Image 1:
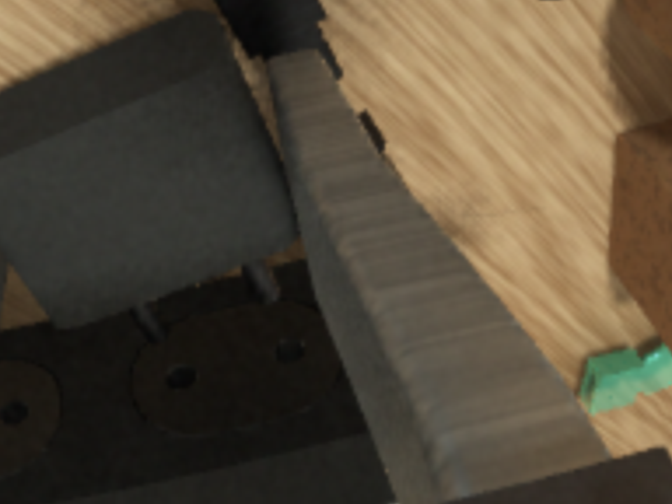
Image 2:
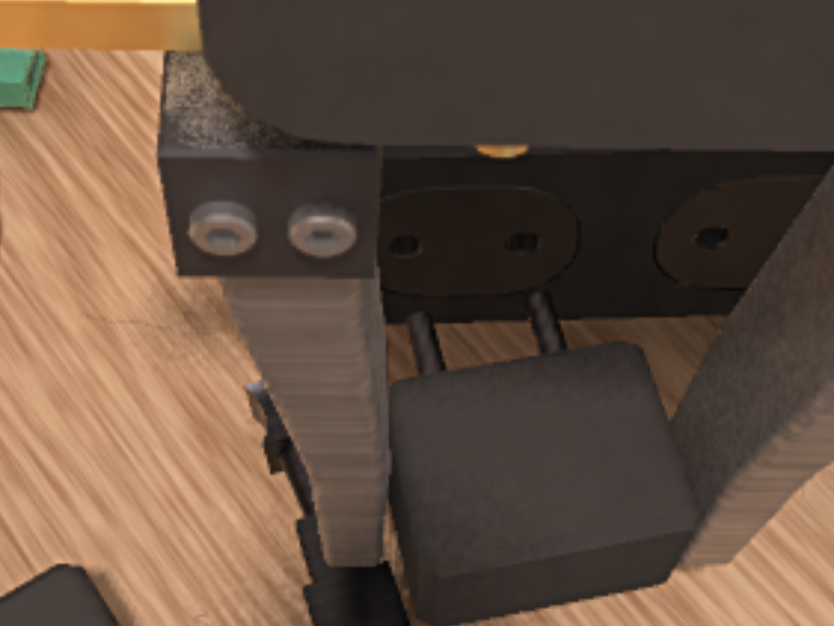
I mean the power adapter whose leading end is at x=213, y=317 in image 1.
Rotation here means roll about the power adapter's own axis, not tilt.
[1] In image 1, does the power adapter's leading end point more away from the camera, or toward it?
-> away
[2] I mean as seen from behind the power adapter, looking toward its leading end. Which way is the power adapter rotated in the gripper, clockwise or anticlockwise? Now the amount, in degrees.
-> 1.8° anticlockwise
